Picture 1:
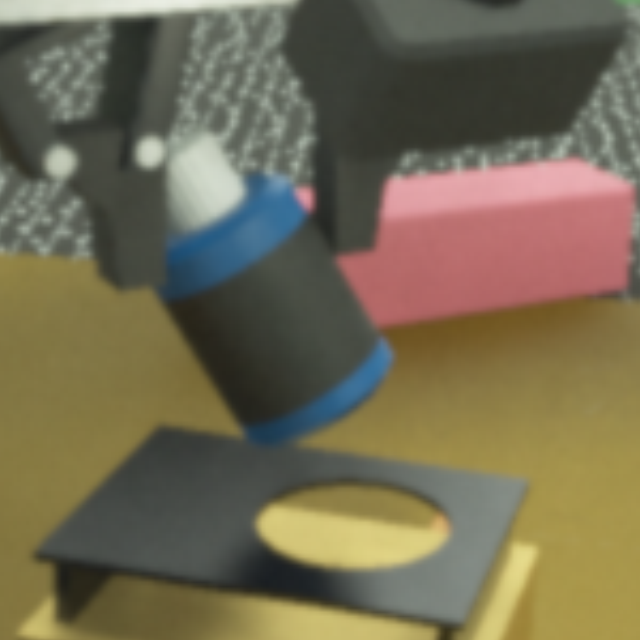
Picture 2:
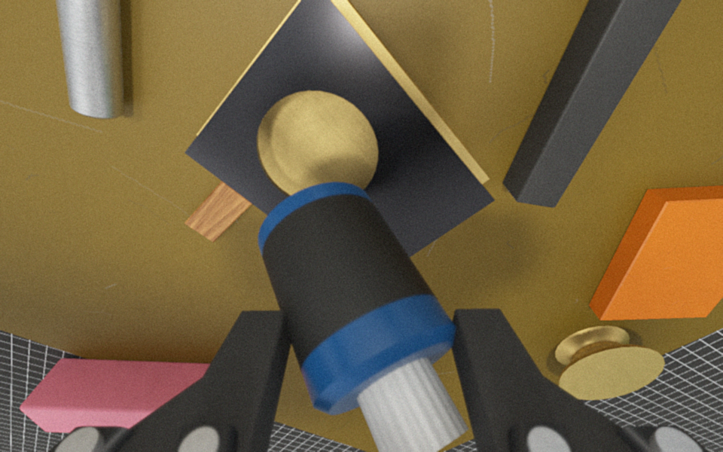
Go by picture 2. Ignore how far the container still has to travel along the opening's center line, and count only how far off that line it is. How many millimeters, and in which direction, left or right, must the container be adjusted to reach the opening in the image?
4.0 mm, left
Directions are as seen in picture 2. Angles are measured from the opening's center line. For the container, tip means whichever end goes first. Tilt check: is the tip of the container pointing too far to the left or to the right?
left
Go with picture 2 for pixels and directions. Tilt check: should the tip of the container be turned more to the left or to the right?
right
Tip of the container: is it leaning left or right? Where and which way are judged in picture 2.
Left.
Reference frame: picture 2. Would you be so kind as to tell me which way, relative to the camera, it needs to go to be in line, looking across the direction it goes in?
Toward the camera
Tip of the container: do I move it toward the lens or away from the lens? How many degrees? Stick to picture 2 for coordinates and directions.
Away from the lens, 9°
